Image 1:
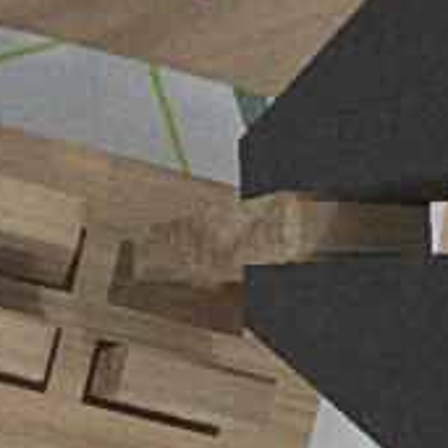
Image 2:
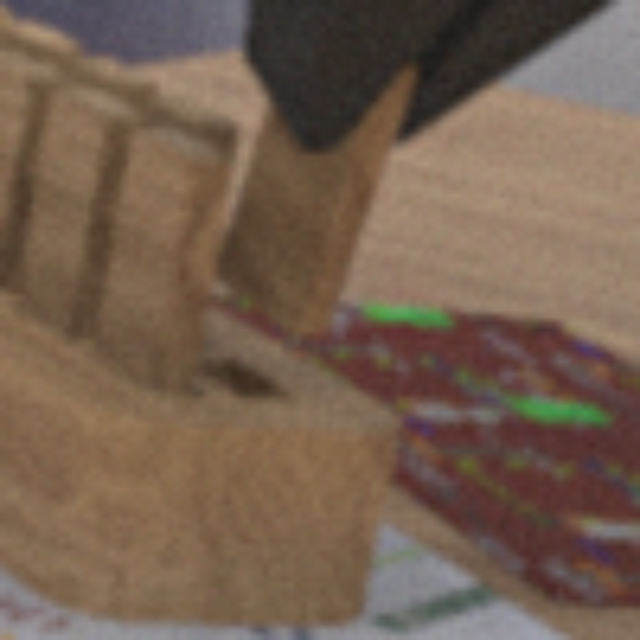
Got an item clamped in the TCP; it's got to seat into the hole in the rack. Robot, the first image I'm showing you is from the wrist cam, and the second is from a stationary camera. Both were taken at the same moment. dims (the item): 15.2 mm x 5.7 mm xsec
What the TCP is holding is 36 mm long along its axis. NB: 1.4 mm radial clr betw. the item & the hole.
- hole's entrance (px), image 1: x=182, y=288
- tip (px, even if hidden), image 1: x=191, y=256
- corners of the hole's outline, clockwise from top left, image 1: x=121, y=238, x=256, y=274, x=241, y=338, x=105, y=303
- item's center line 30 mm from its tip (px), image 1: x=327, y=234
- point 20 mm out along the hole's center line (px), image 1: x=214, y=269
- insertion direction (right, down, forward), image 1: [0.00, 0.05, 1.00]
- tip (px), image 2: x=267, y=308
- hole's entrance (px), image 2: x=238, y=377
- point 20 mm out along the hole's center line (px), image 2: x=267, y=216
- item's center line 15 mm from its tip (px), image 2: x=304, y=199
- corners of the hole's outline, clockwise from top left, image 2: x=173, y=355, x=234, y=358, x=305, y=401, x=242, y=398
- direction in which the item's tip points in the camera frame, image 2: [-0.21, 0.85, 0.48]
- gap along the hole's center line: 8 mm
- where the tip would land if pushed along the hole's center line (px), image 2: x=254, y=376
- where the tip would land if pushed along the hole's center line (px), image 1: x=179, y=265
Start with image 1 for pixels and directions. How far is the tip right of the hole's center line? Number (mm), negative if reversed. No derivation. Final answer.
0
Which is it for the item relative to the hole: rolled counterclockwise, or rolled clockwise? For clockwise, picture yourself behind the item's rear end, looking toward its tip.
counterclockwise
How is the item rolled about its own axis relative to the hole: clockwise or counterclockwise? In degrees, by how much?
counterclockwise, 15.6 deg
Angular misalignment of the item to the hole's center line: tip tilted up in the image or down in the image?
up
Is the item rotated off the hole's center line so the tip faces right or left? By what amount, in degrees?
left, 13.9 deg
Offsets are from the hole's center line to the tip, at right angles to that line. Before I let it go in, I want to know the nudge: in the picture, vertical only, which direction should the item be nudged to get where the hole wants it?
Down
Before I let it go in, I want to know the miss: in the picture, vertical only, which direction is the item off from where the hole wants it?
Up
